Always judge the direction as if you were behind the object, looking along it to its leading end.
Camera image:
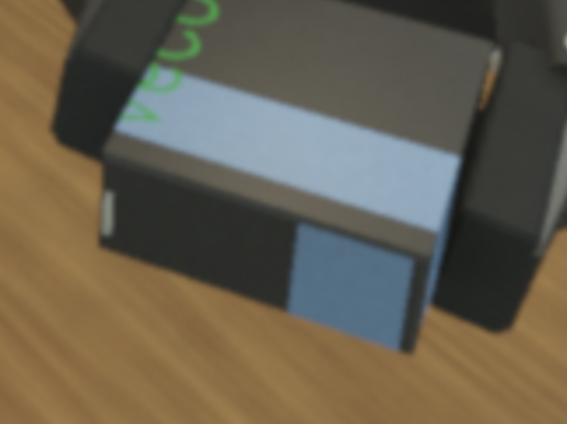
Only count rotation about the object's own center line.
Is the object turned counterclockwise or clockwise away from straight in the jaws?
clockwise

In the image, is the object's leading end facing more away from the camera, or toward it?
toward
